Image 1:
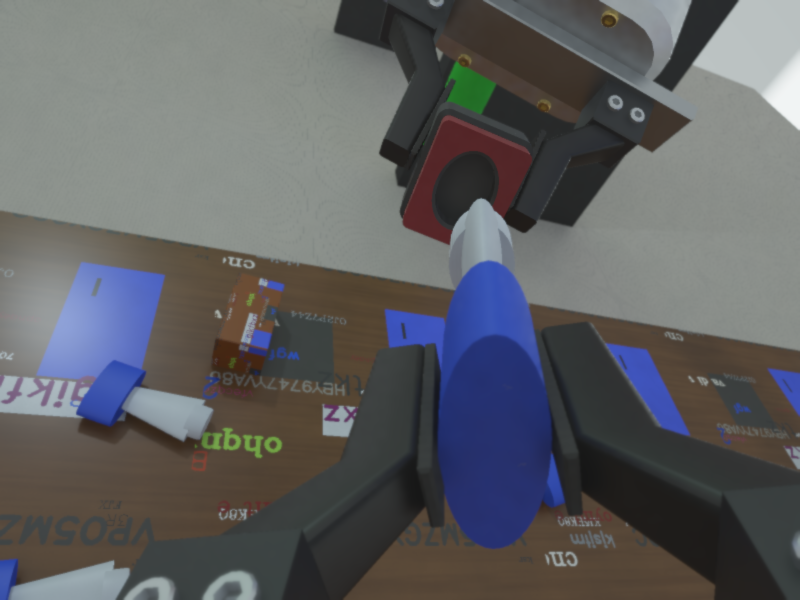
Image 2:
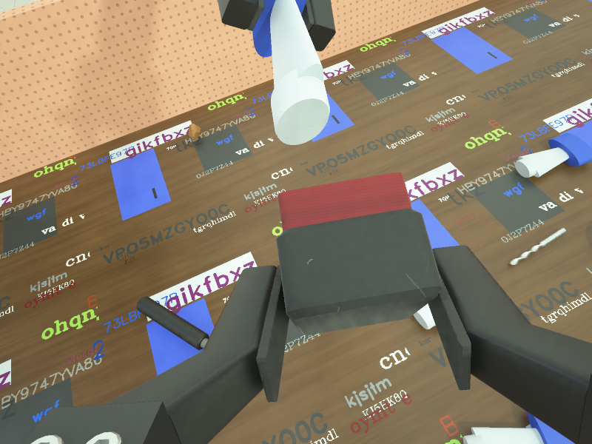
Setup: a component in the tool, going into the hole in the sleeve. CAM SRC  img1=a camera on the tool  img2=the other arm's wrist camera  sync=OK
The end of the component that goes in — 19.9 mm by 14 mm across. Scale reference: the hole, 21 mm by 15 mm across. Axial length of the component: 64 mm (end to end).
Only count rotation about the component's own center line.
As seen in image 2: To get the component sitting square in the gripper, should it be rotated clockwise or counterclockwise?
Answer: clockwise

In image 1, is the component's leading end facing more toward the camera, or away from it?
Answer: away
